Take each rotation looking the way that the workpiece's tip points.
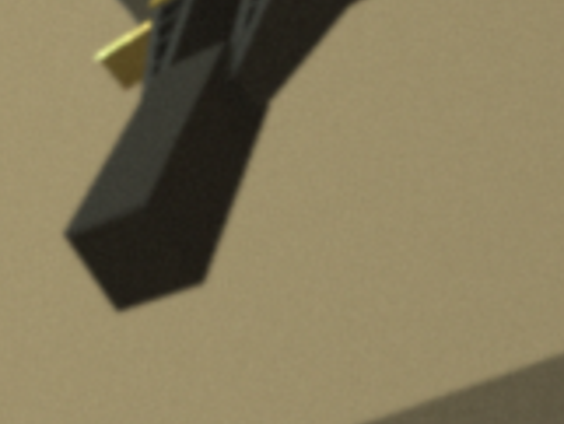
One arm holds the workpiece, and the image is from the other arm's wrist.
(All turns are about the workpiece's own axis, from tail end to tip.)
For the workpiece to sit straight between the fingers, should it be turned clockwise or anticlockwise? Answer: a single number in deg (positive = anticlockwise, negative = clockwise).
-5.6
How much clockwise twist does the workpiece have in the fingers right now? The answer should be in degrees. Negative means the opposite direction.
-5.6
